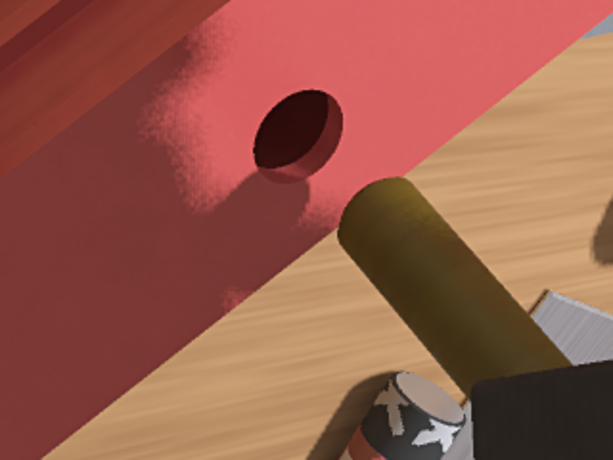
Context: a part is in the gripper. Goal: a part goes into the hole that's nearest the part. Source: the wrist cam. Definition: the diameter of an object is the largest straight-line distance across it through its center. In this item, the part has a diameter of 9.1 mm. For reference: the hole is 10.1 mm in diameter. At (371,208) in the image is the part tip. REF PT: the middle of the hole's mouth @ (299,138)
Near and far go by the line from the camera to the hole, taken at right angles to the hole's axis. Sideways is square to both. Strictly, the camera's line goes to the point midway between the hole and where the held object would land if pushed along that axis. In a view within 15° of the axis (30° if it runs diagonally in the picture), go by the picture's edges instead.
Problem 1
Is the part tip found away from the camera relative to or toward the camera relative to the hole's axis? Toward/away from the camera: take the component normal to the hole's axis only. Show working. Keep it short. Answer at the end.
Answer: Tip at (371,208), hole at (299,138)
Gap along the axis ≈ 8.6 mm
Pushed straight in, it lands at (325,161)
Its miss has a component of 35.2 px away from the camera
Scale that way ≈ 7.42 px/mm
Offset = 35.2 / 7.42 = 4.7 mm
So: Away

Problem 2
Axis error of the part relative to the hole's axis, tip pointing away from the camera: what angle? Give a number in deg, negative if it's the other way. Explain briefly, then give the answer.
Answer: Tip at (371,208)
20 mm back along its center line: (493,350)
If it were straight, that would be at (491,333)
The difference has a component of 15.7 px away from the camera
At about 6.11 px/mm, that's 15.7 / 6.11 = 2.6 mm
Its tail end leans asin(2.6 / 20) = 7° that way, so its tip points toward the camera
So: -7

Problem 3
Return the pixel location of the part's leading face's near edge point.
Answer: (356,193)

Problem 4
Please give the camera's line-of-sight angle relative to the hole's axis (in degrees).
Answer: 45°

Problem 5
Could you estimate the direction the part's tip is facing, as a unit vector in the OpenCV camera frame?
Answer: [-0.57, -0.74, 0.36]

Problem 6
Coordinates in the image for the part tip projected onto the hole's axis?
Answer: (345,186)
